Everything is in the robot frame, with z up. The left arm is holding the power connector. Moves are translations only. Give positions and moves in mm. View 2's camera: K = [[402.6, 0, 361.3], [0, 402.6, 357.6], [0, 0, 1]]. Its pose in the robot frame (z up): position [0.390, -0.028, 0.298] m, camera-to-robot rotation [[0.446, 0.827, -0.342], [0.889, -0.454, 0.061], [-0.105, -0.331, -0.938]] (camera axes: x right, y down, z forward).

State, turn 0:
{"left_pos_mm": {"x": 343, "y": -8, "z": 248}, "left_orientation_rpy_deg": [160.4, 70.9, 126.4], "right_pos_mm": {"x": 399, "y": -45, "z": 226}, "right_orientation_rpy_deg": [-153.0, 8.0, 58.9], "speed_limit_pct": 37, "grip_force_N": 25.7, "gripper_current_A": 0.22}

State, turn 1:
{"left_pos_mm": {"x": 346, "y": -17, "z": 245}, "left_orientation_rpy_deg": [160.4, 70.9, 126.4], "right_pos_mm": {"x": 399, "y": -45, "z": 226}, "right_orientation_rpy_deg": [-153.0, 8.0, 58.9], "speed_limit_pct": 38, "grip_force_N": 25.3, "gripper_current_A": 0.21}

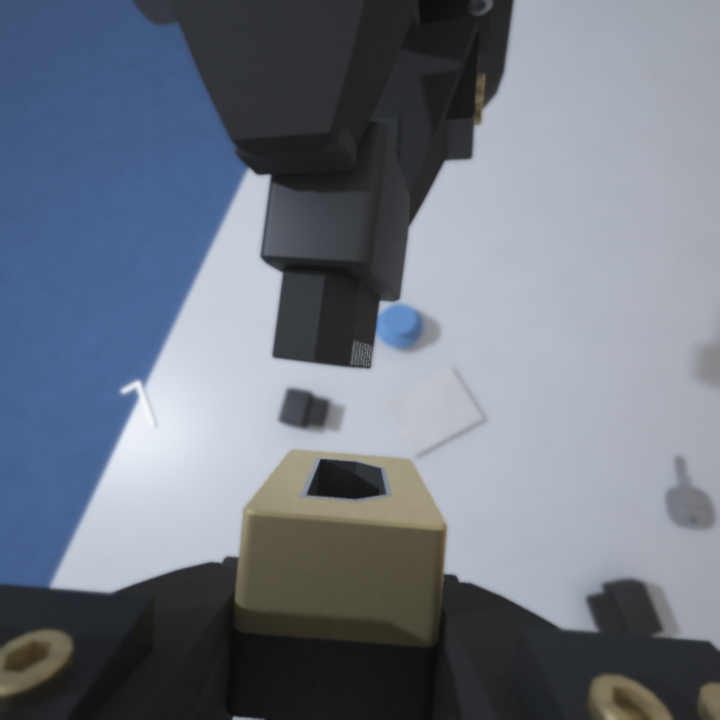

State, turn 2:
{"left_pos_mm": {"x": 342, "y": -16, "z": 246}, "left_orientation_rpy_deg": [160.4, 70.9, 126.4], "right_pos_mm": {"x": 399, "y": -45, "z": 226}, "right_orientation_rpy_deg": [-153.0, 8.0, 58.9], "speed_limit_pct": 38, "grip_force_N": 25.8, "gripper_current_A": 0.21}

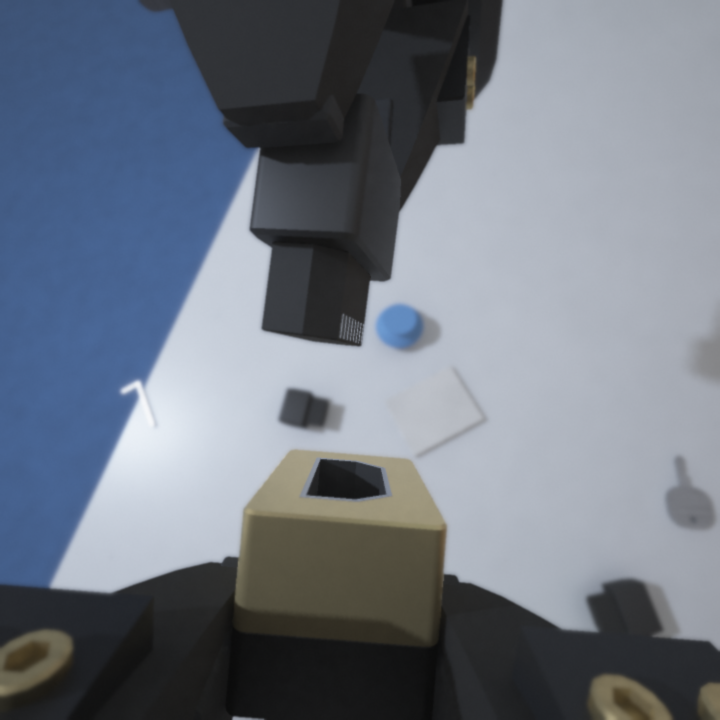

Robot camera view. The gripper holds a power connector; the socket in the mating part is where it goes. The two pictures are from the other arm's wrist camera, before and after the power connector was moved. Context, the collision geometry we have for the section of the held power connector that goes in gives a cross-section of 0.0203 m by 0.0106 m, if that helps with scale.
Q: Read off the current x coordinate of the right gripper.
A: 399 mm
